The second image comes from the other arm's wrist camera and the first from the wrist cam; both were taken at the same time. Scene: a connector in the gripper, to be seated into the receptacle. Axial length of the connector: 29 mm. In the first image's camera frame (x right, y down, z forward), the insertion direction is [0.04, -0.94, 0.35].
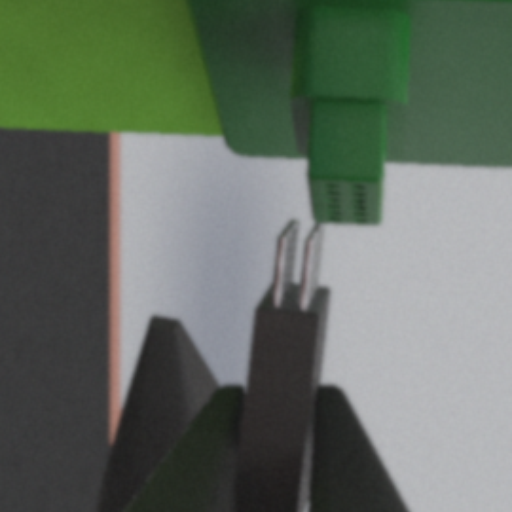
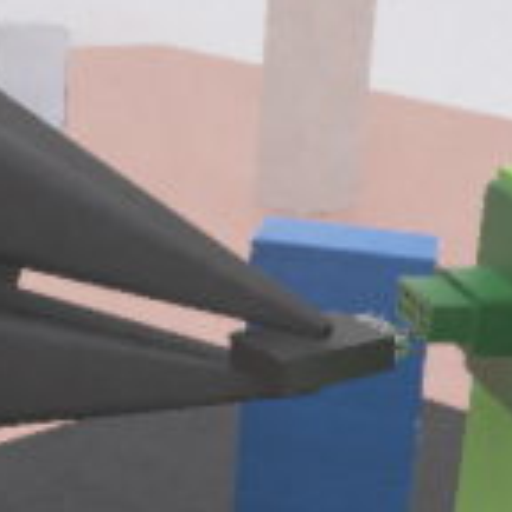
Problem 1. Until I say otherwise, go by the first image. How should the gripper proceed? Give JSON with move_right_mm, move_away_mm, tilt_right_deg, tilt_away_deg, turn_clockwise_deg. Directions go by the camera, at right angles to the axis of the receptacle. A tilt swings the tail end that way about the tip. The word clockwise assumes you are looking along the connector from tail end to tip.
{"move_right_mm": 4.1, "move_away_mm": -0.1, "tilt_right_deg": 3, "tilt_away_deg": -21, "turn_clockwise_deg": 1}
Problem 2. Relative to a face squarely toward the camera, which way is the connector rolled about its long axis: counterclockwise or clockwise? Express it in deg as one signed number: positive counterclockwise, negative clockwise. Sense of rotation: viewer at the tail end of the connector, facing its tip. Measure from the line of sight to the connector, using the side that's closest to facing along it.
4
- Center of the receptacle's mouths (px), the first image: [345, 204]
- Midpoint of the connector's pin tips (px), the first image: [302, 229]
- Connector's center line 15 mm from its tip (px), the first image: [285, 382]
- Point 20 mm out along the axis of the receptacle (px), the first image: [334, 411]
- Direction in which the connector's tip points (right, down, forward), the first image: [0.11, -0.99, -0.01]
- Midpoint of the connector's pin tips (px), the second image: [395, 332]
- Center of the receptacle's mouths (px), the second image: [412, 309]
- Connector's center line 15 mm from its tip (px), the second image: [325, 348]
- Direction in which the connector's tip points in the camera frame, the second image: [0.76, -0.23, 0.61]
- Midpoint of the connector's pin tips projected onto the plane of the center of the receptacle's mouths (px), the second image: [410, 332]
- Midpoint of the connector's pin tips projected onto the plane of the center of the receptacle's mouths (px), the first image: [303, 202]
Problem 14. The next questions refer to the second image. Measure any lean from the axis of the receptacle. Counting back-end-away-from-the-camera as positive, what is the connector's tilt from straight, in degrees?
-19 degrees
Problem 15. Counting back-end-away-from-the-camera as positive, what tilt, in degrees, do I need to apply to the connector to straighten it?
19 degrees
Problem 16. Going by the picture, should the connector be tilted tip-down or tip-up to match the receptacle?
tip-down
